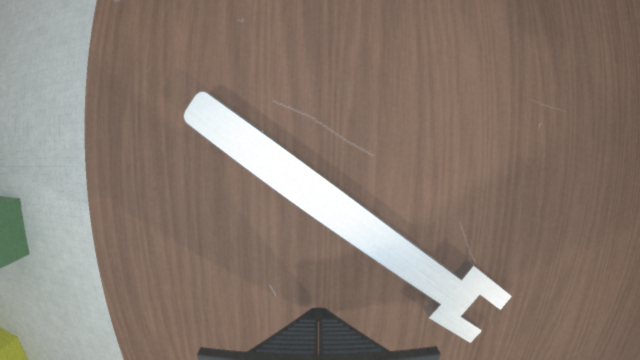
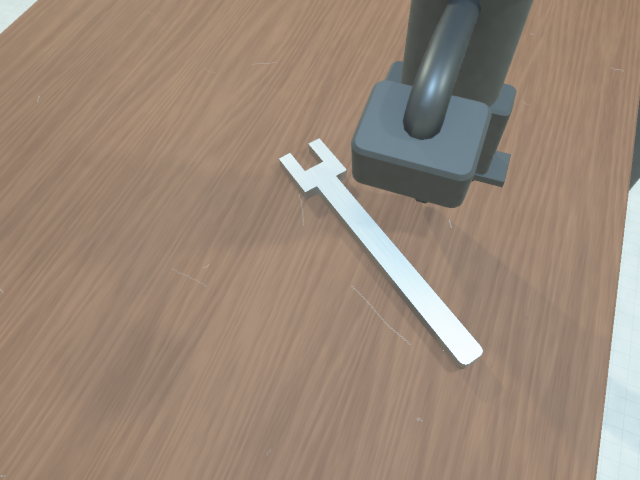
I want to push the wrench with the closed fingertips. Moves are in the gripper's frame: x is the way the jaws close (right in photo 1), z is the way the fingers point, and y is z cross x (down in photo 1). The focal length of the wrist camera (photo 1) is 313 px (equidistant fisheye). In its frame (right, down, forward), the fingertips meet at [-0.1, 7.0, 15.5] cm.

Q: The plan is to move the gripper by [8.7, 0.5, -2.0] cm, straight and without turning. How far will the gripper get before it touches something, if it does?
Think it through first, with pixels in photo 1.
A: Path of the gripper's tip: [318, 313] to [483, 328]
Height above the table: 0.4 cm to 2.4 cm
Nothing is in the way.
Answer: All the way
